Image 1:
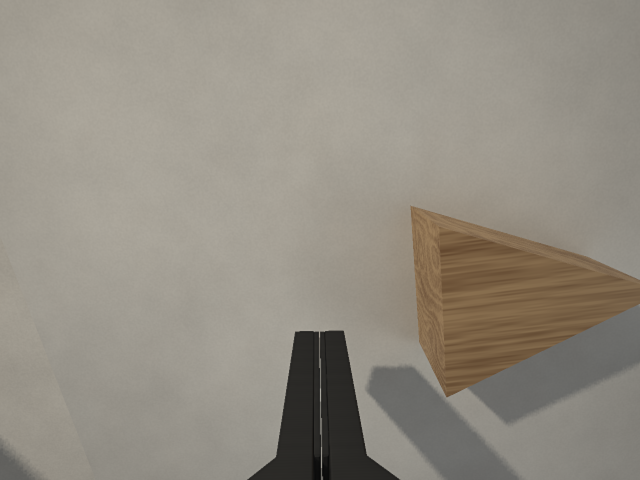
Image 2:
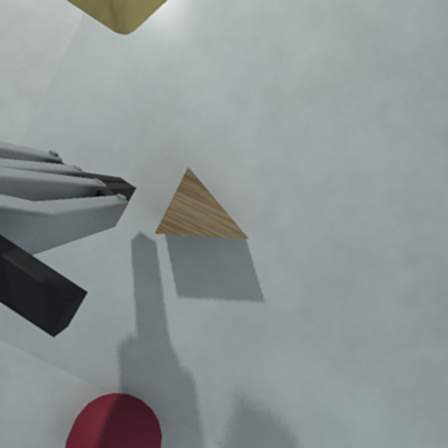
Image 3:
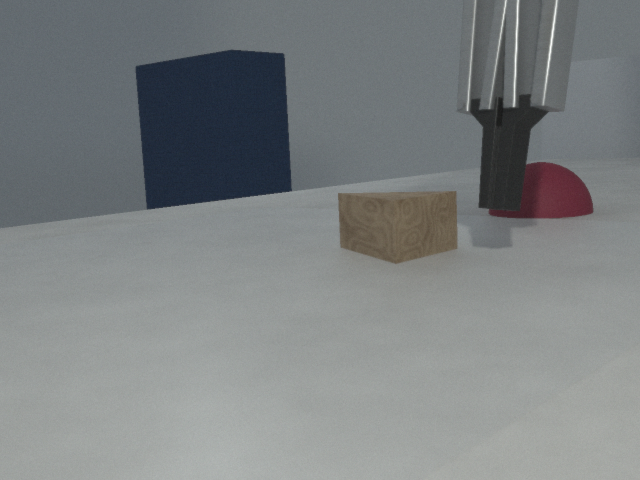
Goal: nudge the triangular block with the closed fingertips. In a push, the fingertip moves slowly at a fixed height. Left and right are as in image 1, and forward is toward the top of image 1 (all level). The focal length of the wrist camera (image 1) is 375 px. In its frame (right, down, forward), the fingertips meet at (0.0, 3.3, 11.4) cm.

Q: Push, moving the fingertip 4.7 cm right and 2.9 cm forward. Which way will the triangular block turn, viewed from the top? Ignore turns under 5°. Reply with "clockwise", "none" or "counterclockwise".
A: clockwise
